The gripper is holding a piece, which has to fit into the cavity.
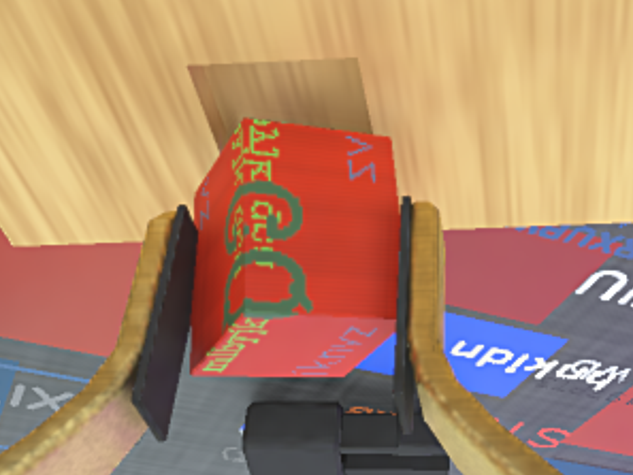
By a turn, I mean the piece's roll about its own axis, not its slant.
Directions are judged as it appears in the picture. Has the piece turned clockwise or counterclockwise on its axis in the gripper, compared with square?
Clockwise
